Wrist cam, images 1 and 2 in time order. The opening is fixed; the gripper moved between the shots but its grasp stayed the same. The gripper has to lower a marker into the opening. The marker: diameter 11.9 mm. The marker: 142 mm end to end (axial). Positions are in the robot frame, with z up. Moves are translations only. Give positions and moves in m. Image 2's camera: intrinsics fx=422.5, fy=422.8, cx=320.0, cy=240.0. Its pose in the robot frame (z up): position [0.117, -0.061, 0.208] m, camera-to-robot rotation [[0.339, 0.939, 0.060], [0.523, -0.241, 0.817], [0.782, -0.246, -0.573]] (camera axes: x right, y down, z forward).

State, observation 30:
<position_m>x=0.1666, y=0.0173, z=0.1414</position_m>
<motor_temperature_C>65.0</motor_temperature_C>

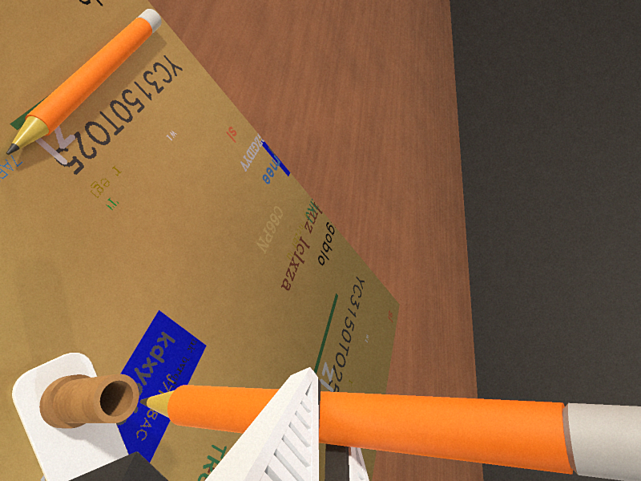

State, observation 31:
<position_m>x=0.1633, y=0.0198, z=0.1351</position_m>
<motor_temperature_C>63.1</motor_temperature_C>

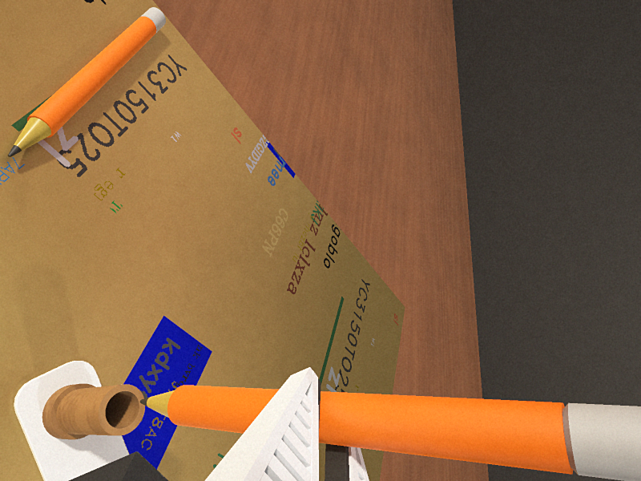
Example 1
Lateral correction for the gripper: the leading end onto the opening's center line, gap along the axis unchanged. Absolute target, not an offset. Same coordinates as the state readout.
x=0.1668, y=0.0211, z=0.1351
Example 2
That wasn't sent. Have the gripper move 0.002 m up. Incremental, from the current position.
x=0.0000, y=0.0000, z=0.0020
